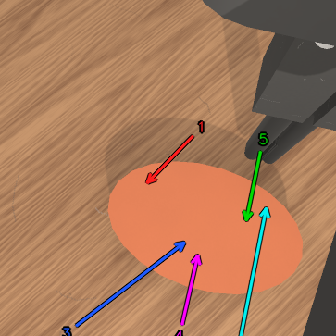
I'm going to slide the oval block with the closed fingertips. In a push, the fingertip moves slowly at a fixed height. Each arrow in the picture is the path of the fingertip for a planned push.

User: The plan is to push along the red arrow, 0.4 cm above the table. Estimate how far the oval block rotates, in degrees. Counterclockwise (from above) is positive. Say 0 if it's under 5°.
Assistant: 19
